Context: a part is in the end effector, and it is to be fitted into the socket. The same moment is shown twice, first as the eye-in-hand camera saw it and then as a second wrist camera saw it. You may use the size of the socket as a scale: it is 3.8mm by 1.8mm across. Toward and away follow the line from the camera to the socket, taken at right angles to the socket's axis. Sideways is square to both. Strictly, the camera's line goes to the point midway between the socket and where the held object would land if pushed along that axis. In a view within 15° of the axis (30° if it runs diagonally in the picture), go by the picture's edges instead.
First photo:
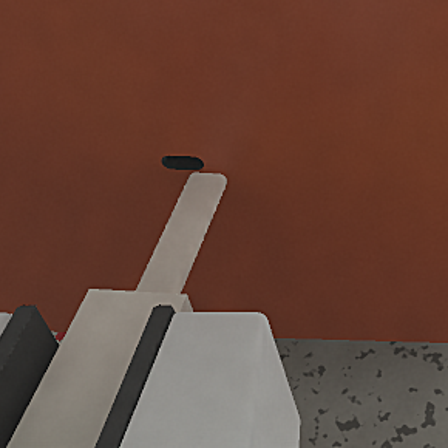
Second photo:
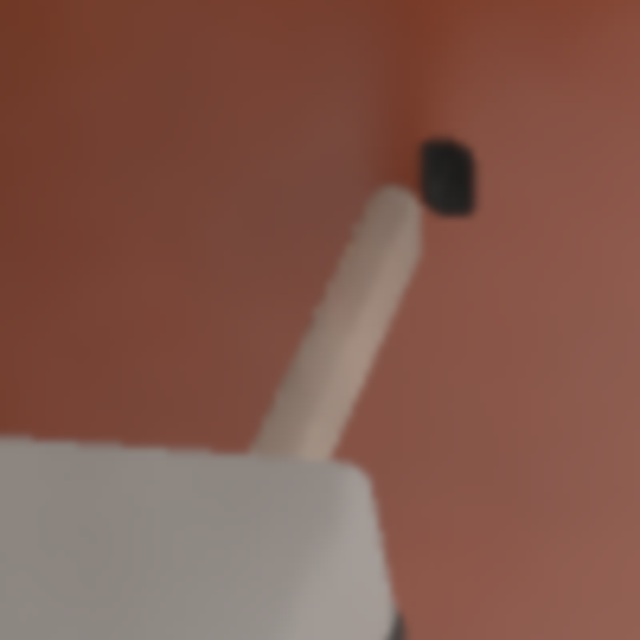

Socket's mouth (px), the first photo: (182, 162)
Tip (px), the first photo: (208, 178)
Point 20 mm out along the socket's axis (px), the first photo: (91, 359)
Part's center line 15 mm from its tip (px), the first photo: (145, 320)
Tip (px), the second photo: (397, 223)
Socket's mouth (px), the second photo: (448, 178)
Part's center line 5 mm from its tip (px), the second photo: (343, 339)
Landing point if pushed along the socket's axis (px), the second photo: (399, 218)
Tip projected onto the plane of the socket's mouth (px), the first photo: (209, 176)

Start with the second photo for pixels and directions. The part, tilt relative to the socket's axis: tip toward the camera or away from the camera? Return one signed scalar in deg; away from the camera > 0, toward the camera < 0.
+1.4

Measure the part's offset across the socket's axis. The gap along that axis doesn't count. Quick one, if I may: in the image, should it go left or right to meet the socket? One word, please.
right

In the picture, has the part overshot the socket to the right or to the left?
It has overshot to the left.

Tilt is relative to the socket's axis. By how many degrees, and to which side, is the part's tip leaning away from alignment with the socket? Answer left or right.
2.6 degrees, right

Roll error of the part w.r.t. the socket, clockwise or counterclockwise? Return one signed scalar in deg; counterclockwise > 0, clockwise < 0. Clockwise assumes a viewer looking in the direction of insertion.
+0.2

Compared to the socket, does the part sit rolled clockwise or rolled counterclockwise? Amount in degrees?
Counterclockwise, 0.2 degrees

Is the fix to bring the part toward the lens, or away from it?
Toward the lens, 2.5 mm.

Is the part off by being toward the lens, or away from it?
Away from the lens, 2.5 mm.
